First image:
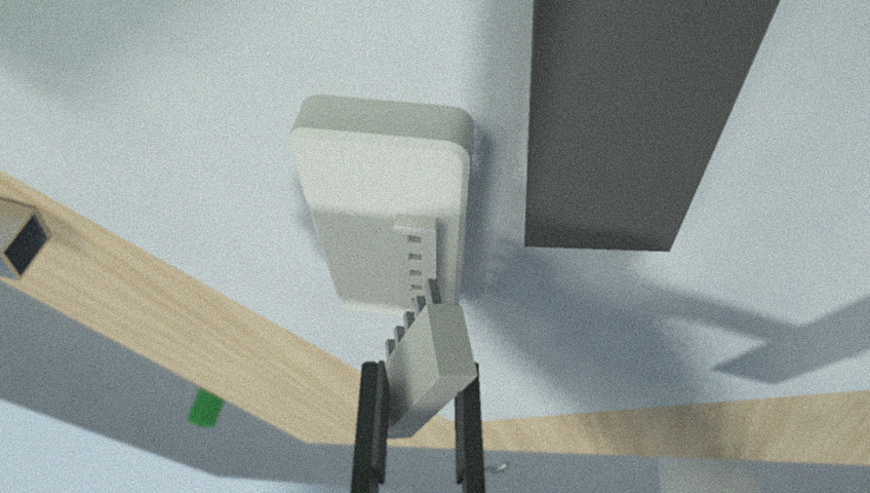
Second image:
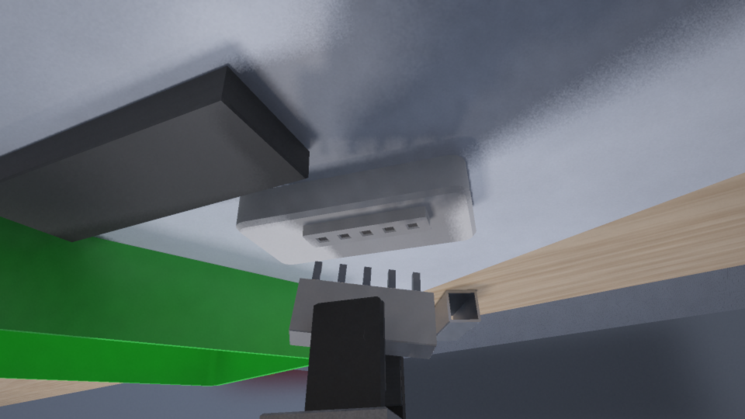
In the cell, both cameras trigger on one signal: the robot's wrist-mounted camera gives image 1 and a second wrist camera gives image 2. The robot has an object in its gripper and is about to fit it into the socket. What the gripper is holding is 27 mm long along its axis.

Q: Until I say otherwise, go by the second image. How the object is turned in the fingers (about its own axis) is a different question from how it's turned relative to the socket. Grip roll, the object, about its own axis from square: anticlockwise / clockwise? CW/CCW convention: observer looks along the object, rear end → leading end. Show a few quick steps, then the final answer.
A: Across its leading end, its midline runs from (315,263) to (419,274)
Square in the fingers, that would run from (318,275) to (419,262)
So it's rolled about 23° clockwise
Answer: clockwise
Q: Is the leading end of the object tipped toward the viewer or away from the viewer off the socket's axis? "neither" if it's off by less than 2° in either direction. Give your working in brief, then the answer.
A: If it were straight, the object would be seen about 70° from end-on
It's seen about 54° from end-on
Its rear end leans 70 - 54 = 16° toward the viewer, so its leading end points away from the viewer
Answer: away
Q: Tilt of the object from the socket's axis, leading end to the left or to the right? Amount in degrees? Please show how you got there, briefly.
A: Leading end at (367,269)
10 mm back along its center line: (365,295)
If it were straight, that would be at (368,299)
The difference has a component of 2.7 px to the left
At about 3.2 px/mm, that's 2.7 / 3.2 = 0.8 mm
Its rear end leans asin(0.8 / 10) = 5° that way, so its leading end points to the right
Answer: right, 5°
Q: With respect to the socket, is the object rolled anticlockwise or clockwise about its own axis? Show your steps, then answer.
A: Across its leading end, its midline runs from (315,263) to (419,274)
Matched to the socket, that would run from (318,275) to (419,262)
So it's rolled about 23° clockwise
Answer: clockwise
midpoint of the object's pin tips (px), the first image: (408,313)
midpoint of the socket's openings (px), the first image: (416,274)
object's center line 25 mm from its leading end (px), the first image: (422,405)
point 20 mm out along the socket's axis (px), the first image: (404,338)
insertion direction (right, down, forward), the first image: [0.13, -0.81, 0.58]
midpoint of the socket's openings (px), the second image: (366,233)
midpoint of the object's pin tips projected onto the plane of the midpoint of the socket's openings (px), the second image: (366,233)
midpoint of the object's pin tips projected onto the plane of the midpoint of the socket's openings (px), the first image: (415,273)
